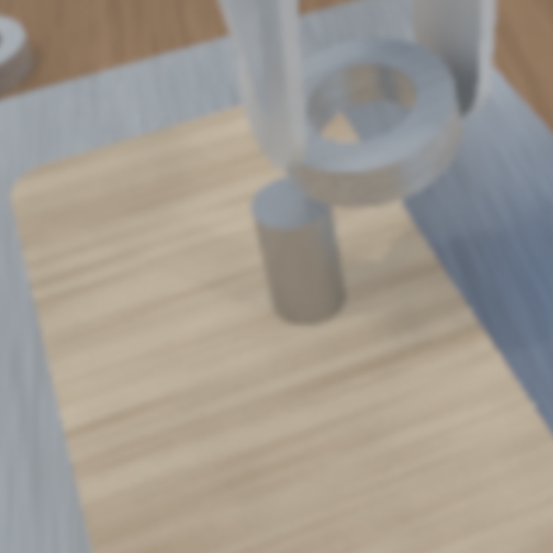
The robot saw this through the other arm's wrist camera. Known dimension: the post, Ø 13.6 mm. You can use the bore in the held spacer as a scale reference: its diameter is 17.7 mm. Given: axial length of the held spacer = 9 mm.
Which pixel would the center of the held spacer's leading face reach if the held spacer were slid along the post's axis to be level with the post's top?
(376, 186)

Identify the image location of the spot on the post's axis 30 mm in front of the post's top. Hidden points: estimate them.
(262, 50)

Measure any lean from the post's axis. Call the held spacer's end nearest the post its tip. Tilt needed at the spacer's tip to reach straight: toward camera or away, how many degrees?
Toward, 7°

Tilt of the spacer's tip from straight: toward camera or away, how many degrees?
Away, 7°

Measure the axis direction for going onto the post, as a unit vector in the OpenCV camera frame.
[0.08, 0.73, 0.67]

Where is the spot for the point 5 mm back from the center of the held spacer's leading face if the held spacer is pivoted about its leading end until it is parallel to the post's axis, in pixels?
(368, 114)

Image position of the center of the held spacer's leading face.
(371, 139)

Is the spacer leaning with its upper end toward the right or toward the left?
Its upper end is leaning toward the left.

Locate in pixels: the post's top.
(291, 201)
